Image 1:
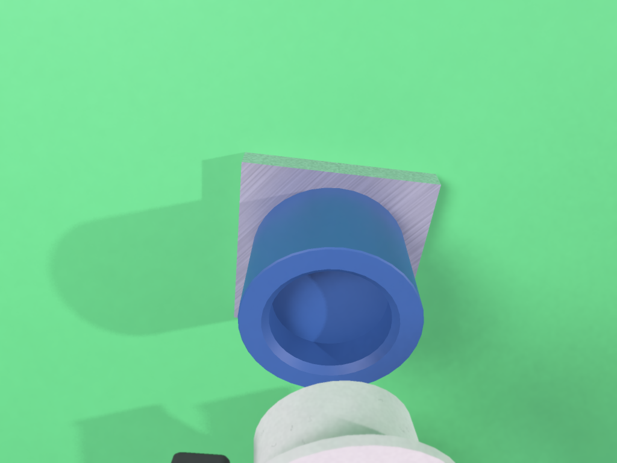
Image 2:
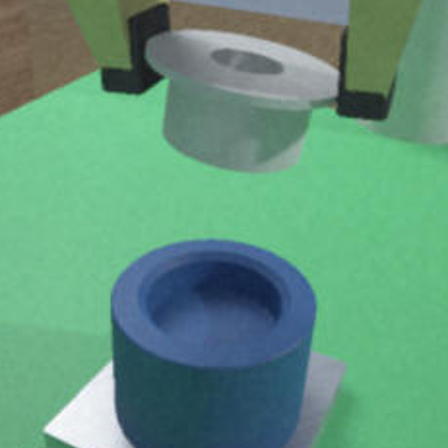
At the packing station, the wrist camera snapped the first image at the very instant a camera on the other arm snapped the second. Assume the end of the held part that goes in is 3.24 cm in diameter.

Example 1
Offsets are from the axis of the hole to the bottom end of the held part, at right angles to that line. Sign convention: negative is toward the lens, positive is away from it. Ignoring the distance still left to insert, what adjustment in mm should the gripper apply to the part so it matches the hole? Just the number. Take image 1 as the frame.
5
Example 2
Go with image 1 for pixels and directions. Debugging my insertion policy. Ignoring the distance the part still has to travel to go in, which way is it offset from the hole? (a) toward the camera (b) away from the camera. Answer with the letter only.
a
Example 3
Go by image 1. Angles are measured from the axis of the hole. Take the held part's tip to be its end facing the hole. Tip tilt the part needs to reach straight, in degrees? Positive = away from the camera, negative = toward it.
-2.0°
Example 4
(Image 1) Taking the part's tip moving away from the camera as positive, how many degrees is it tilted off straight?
2.0°
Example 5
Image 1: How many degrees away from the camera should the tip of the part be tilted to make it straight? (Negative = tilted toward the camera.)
-2.0°
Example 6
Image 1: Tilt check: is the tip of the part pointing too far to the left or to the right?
left
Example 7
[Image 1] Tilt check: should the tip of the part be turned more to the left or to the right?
right
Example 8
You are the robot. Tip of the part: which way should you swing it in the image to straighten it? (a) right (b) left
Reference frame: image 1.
a
